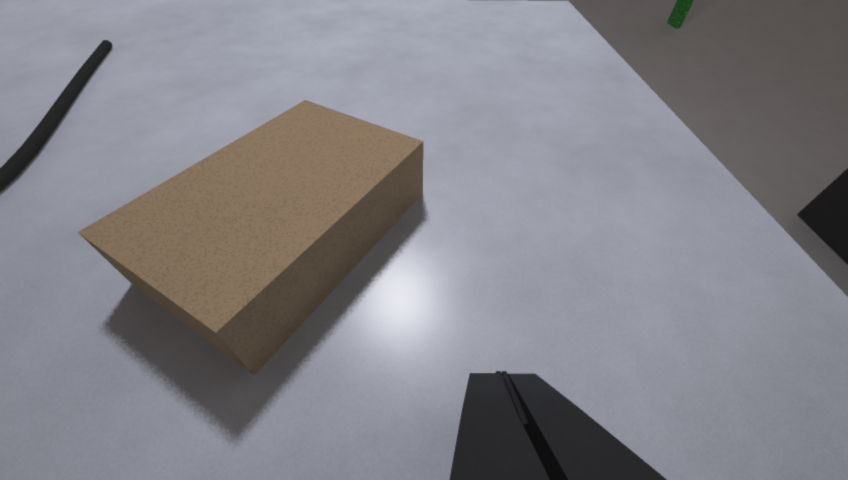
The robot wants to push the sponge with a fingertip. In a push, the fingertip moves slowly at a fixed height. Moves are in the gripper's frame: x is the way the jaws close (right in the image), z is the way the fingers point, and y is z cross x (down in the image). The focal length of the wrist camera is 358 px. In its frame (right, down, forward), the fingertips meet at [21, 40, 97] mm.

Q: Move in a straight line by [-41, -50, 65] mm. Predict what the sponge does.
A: It slides, and turns counterclockwise by about 20° (seen from above).

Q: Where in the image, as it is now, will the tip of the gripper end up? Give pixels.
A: [376, 189]

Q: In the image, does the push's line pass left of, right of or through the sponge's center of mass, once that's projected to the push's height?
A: Right of it
